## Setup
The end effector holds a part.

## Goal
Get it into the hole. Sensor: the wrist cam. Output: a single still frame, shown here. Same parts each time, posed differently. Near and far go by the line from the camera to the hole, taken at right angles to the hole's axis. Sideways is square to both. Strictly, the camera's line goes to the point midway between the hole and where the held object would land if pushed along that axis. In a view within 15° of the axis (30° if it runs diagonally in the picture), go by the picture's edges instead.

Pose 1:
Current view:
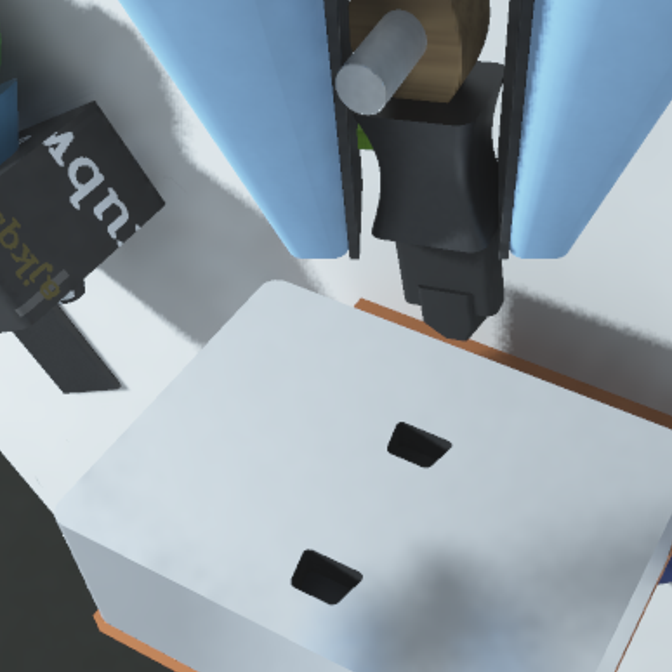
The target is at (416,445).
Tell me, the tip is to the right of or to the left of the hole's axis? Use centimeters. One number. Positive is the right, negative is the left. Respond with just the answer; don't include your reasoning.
+0.5
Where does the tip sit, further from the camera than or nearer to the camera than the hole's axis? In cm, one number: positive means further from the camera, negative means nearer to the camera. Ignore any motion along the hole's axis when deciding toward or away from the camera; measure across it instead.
-0.3
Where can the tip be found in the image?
(458,332)
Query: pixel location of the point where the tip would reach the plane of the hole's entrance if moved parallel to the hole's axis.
(454,462)
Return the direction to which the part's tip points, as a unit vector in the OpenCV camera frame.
[0.11, 0.68, 0.73]

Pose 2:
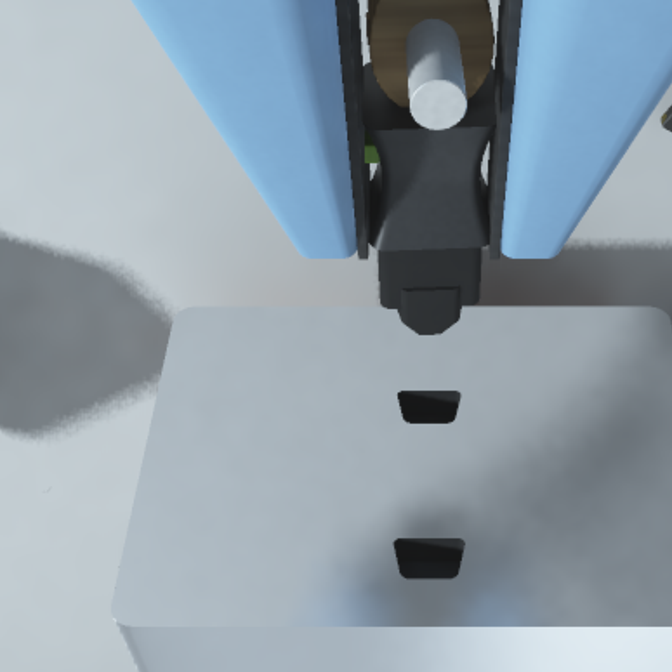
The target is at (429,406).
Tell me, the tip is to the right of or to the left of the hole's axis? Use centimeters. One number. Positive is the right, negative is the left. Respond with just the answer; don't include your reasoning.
0.0
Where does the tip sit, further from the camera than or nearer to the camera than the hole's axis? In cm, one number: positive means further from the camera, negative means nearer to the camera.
-0.4
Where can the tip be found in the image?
(429,327)
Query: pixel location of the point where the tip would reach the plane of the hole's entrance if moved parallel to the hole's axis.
(429,429)
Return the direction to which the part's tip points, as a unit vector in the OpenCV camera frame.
[0.00, 0.63, 0.77]

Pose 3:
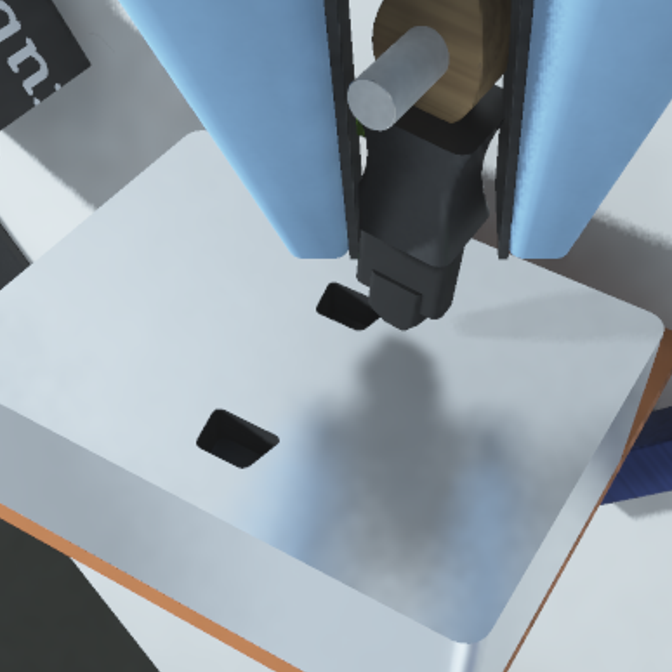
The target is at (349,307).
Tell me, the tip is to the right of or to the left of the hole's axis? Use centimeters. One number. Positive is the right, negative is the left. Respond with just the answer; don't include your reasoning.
+0.6
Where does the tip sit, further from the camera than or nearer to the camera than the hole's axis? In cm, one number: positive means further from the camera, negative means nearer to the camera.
-0.4
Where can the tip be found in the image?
(398,320)
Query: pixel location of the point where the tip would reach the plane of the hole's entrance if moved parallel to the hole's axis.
(398,332)
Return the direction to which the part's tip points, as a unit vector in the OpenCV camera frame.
[-0.14, 0.58, 0.80]

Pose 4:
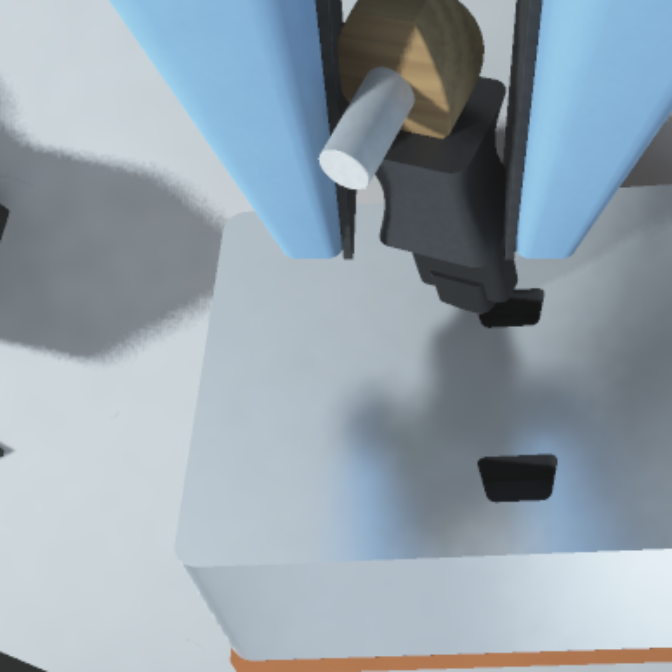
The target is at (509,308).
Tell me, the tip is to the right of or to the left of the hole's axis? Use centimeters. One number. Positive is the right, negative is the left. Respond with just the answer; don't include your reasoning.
-0.4
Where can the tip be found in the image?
(475,303)
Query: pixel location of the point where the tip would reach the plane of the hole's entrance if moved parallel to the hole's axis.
(476,310)
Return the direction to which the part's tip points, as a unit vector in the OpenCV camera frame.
[0.19, 0.45, 0.87]

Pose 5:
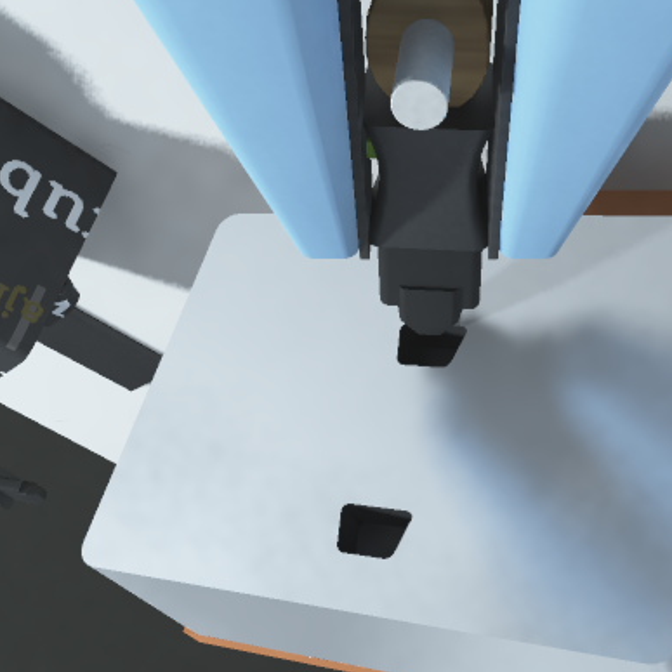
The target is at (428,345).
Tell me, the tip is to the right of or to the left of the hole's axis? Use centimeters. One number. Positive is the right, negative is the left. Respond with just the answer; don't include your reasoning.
+0.1
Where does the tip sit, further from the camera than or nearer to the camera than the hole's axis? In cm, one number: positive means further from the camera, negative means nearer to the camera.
+0.1
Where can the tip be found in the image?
(430,327)
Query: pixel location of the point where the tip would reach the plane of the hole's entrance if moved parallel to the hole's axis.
(432,331)
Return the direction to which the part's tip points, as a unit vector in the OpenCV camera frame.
[0.00, 0.63, 0.77]

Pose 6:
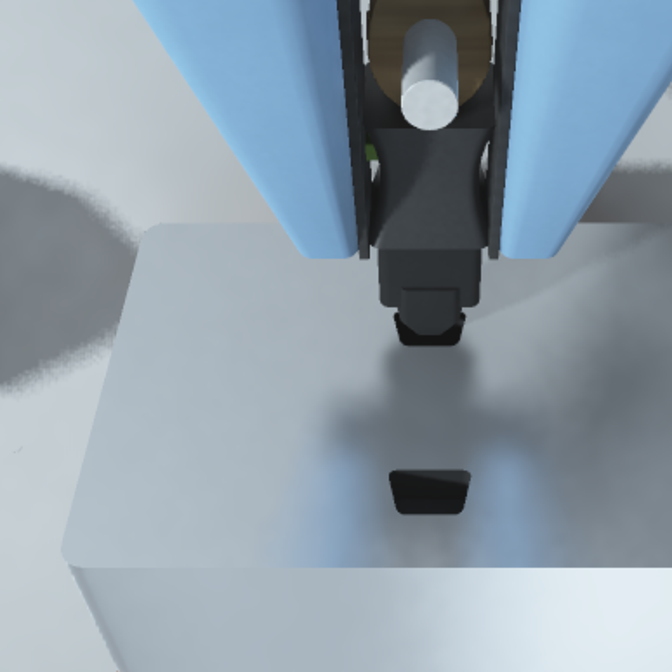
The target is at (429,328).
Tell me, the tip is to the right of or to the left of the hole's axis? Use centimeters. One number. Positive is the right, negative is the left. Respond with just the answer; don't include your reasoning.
0.0
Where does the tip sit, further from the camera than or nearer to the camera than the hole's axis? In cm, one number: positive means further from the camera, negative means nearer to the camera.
0.0
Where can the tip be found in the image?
(429,327)
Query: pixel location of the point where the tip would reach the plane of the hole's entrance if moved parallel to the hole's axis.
(429,328)
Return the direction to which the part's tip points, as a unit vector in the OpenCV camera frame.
[0.00, 0.63, 0.77]

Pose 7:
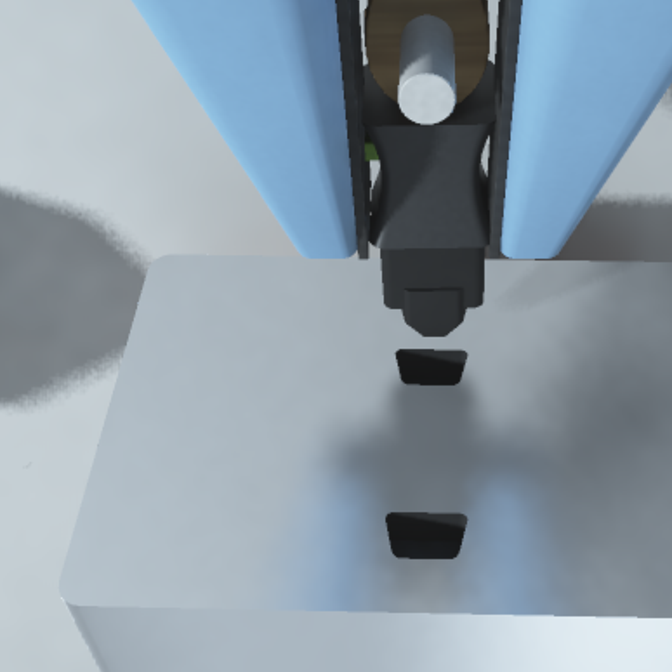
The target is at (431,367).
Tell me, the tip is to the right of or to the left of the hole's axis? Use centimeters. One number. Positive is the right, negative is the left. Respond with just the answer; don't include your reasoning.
0.0
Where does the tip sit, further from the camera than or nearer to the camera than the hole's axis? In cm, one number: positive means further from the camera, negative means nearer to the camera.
+0.3
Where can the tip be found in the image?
(434,329)
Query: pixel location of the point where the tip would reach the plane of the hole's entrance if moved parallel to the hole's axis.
(434,349)
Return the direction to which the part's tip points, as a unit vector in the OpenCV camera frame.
[0.02, 0.65, 0.76]

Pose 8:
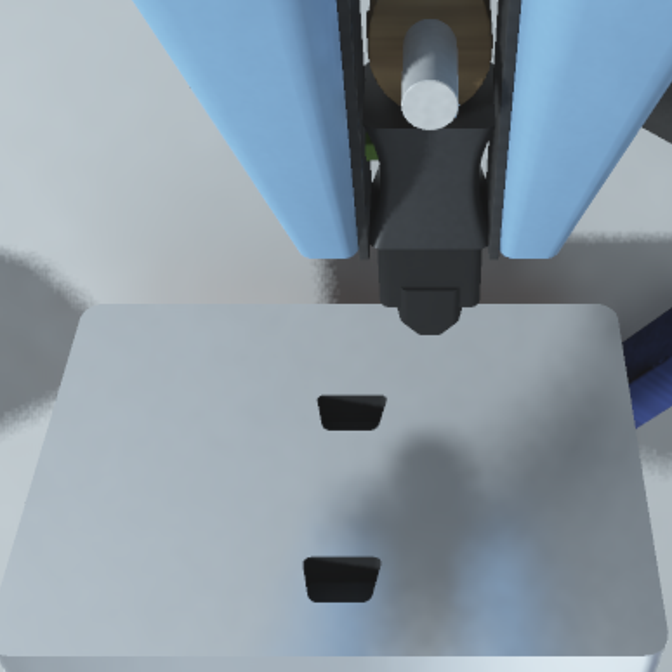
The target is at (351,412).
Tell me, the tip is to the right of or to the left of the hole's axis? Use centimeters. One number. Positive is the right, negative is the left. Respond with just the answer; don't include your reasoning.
+1.0
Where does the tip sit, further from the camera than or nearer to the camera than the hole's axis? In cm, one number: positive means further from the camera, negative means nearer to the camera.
+0.3
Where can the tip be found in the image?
(429,327)
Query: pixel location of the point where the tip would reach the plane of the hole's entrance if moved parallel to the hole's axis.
(429,387)
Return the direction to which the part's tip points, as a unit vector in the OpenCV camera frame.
[0.00, 0.63, 0.77]
